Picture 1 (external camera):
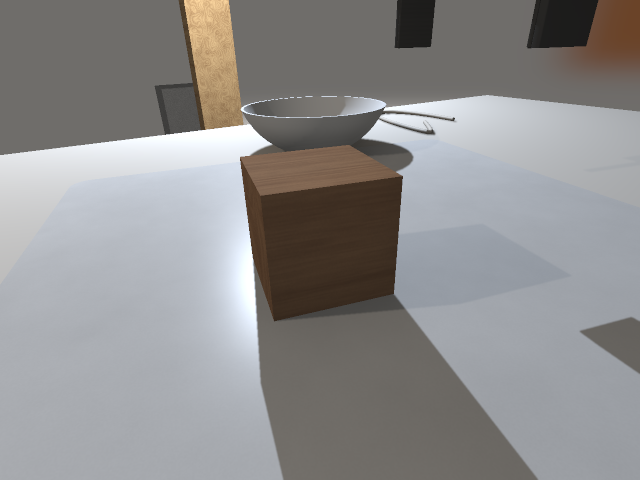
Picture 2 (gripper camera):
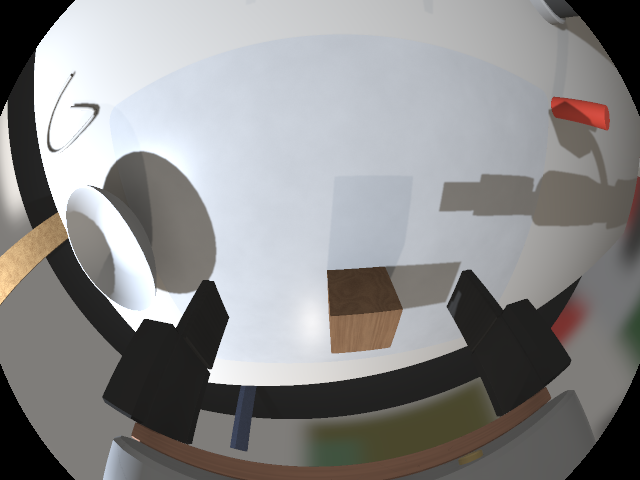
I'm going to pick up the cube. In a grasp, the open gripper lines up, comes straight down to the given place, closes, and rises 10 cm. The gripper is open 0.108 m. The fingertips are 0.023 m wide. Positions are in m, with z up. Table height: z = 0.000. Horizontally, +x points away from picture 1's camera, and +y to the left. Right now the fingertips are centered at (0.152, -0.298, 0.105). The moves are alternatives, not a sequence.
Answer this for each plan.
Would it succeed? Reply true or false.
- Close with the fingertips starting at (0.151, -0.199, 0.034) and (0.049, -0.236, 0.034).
true
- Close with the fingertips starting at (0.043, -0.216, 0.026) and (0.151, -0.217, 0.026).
true
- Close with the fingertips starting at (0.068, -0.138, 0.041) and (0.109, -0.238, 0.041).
false
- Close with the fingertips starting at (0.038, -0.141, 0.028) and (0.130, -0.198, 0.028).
false
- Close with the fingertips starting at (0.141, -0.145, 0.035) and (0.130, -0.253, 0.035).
false
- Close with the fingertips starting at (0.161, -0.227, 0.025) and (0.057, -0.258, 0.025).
true
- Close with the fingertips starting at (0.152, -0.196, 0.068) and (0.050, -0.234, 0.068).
false
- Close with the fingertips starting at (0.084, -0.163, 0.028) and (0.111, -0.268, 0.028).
true
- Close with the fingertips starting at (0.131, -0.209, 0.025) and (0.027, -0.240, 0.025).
true
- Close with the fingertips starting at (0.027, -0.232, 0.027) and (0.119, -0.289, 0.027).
false
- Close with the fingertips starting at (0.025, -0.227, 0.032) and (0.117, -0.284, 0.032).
false
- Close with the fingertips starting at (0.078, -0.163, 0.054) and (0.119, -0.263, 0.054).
true
